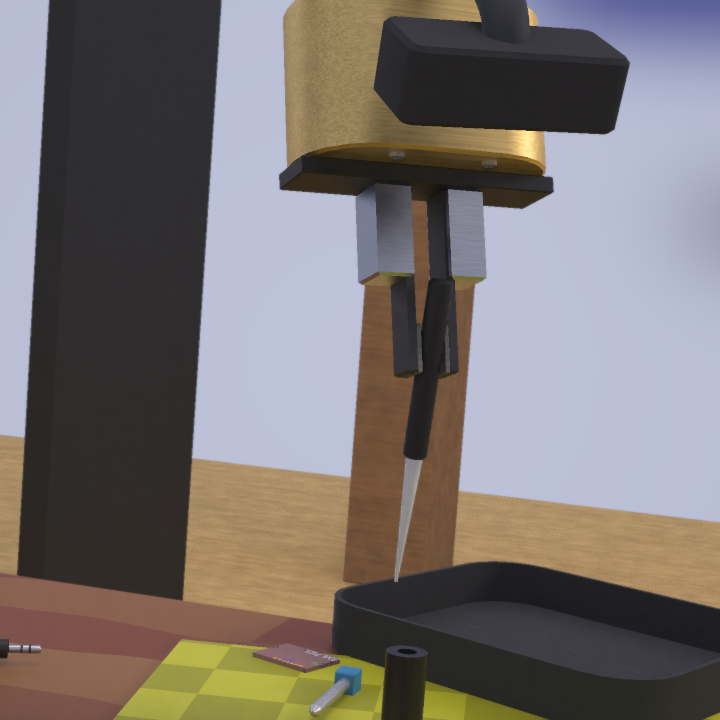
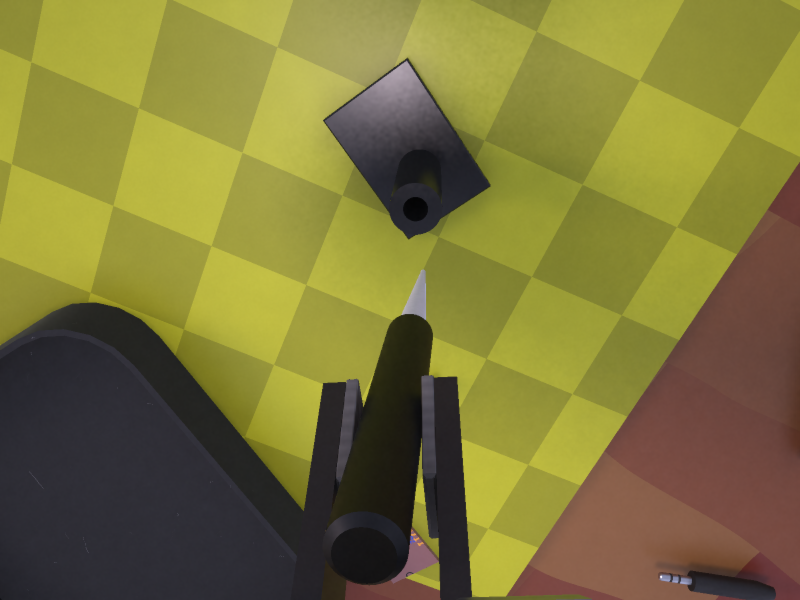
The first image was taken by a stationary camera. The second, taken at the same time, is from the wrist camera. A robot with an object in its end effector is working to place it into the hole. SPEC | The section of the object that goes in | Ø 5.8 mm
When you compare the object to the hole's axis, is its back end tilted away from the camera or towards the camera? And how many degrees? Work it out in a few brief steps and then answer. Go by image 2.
If it were straight, the object would be seen about 21° from end-on
It's seen about 15° from end-on
Its back end leans 21 - 15 = 6° towards the camera, so its leading end points away from the camera
So: 6° towards
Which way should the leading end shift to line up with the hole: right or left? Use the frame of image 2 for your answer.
left
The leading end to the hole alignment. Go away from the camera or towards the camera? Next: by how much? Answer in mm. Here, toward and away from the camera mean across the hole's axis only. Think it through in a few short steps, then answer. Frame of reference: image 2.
Image 2: leading end at (423, 271), hole at (415, 209)
Image 1: leading end at (395, 581), hole at (407, 651)
Let g be the gap along the axis, d the offset away from image 2's camera, and s the offset to the right in image 2
s ≈ 3.1 mm
In image 2 it looks 14.8 mm out along the axis: 0.27 g + 0.96 d - 0.03 s = 14.8
In image 1 it looks 23.3 mm out along the axis: 0.96 g + 0.26 d - 0.08 s = 23.3
Solving: g = 22.0 mm, d = 9.3 mm
So: 9.3 mm towards
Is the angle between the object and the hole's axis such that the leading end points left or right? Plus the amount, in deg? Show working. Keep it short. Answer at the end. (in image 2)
Leading end at (423, 271)
50 mm back along its center line: (407, 345)
If it were straight, that would be at (418, 373)
The difference has a component of 12.4 px left
At about 5.76 px/mm, that's 12.4 / 5.76 = 2.2 mm
Its back end leans asin(2.2 / 50) = 3° that way, so its leading end points right
So: 3° right
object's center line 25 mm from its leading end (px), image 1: (406, 511)
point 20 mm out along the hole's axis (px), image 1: (411, 593)
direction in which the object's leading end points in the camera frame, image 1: [-0.14, 0.98, 0.17]
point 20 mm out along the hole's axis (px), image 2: (413, 231)
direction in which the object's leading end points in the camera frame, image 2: [0.09, -0.29, 0.95]
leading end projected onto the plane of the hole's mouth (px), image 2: (424, 243)
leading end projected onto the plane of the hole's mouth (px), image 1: (390, 643)
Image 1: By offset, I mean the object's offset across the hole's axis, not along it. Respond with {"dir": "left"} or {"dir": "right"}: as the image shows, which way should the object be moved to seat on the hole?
{"dir": "right"}
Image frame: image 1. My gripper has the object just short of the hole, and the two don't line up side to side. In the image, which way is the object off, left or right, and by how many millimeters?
Left, 5.7 mm
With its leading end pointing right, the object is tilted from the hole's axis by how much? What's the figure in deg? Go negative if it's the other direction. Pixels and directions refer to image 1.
-4
